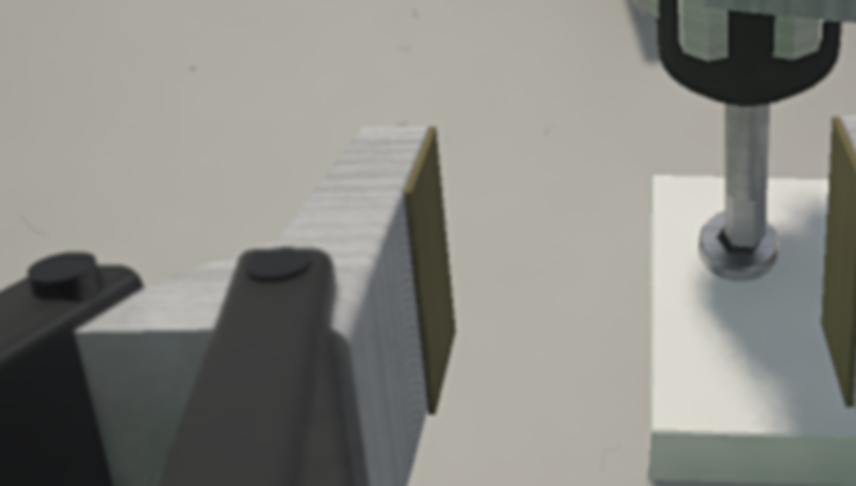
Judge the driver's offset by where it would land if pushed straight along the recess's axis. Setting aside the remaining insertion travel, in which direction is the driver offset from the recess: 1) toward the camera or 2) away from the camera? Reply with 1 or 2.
1
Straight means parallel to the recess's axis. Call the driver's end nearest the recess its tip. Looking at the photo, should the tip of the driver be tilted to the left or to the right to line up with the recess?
To the left.
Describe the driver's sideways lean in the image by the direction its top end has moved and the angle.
Left, 5°
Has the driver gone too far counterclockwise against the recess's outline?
No
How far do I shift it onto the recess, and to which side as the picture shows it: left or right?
0.8 mm to the left
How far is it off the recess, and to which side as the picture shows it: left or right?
0.8 mm to the right
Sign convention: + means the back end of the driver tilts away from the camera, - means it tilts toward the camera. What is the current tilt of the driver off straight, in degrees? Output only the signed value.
+4
